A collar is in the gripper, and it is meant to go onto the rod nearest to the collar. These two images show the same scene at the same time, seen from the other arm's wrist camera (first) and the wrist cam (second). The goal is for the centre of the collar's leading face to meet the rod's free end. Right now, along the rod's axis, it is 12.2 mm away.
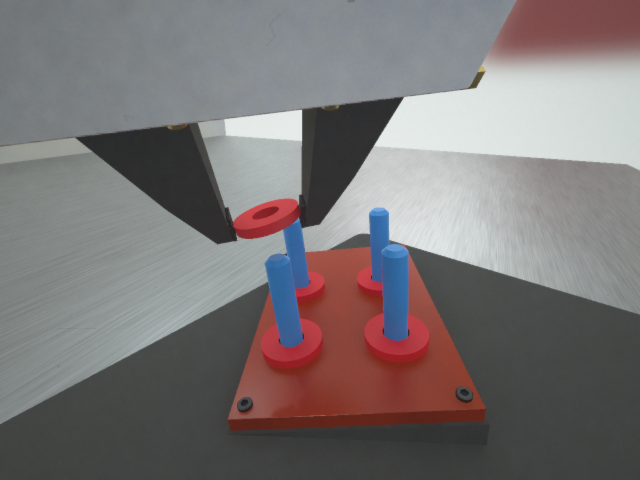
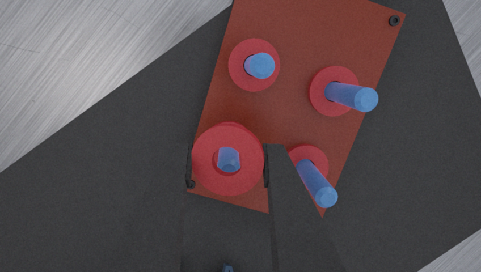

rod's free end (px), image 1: (276, 257)
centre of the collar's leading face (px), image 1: (268, 222)
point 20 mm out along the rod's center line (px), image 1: (268, 211)
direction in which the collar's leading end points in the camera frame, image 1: [0.27, 0.86, 0.43]
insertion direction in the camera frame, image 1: [0.11, 0.91, 0.40]
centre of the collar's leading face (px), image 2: (228, 158)
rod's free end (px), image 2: (228, 171)
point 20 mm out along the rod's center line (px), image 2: (228, 189)
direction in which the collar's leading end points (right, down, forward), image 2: [0.13, -0.24, 0.96]
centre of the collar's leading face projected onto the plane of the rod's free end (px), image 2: (228, 149)
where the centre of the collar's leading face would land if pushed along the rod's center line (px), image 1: (273, 247)

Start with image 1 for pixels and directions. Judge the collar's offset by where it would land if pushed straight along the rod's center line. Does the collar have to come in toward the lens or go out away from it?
in

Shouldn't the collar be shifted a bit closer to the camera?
Yes

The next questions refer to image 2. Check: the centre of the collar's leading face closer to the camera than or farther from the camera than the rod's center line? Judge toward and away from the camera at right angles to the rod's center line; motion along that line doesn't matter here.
closer

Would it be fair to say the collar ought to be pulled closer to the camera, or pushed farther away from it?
pushed
